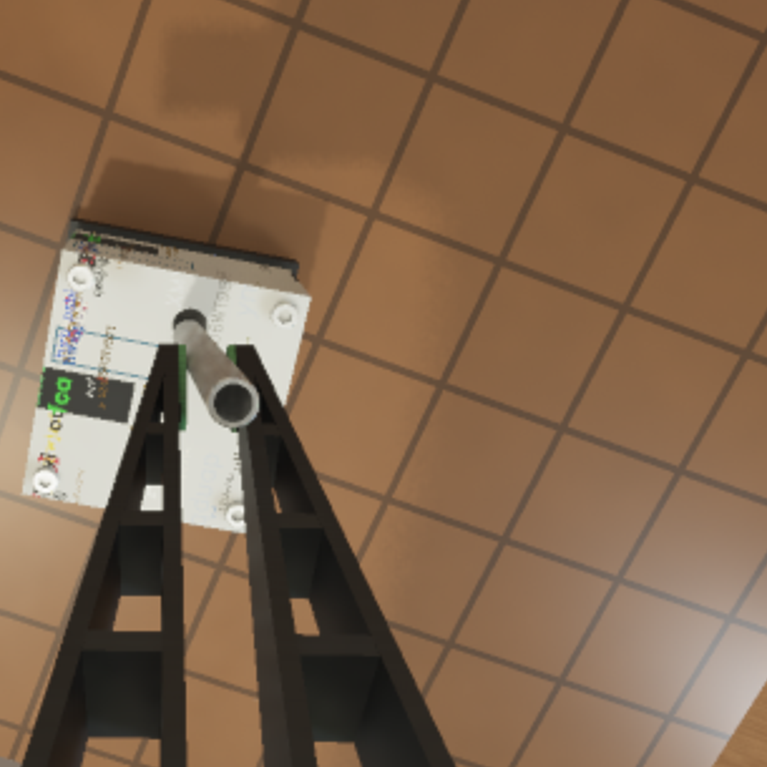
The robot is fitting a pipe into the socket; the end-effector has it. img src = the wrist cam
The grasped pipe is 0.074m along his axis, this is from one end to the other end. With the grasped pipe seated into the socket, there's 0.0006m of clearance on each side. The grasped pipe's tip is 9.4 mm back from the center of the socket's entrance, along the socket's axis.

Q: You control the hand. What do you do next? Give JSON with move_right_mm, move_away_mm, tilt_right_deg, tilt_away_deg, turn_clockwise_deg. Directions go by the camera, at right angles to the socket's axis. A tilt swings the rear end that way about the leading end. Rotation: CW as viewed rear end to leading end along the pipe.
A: {"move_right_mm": 0.5, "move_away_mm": 0.1, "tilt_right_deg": -4, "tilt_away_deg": 8, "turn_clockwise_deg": 0}
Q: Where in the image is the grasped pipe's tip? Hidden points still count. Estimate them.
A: x=188, y=336
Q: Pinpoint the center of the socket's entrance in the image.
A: x=189, y=325
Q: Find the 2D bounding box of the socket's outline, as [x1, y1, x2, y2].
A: [172, 308, 207, 343]
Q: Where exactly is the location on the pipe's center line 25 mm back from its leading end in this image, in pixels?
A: x=199, y=352
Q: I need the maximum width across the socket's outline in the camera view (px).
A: 36
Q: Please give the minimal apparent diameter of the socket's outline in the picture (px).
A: 34
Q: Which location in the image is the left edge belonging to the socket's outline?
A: x=172, y=327
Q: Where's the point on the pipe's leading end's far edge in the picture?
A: x=190, y=352
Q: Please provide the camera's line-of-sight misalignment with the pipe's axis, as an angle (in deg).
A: 9.0
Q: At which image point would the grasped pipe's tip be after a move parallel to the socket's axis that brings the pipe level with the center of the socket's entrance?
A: x=187, y=325
